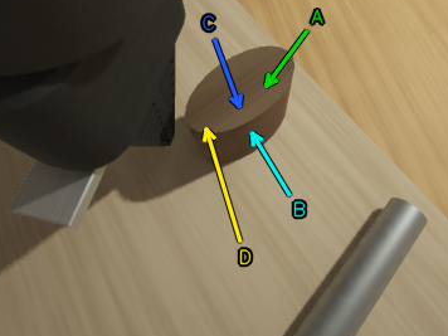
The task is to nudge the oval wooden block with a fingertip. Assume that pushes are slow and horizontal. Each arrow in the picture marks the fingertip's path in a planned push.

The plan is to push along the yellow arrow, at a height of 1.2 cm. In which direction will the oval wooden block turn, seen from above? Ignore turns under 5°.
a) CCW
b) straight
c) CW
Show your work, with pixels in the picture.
The push goes from [240, 240] to [206, 129].
In the picture, it goes mostly up.
The center of mass is at [243, 107]. Projected to the push's height, it's at [243, 116].
The push's line passes left of the center of mass.
Pushing up, left of the center of mass, turns it clockwise.
Answer: c
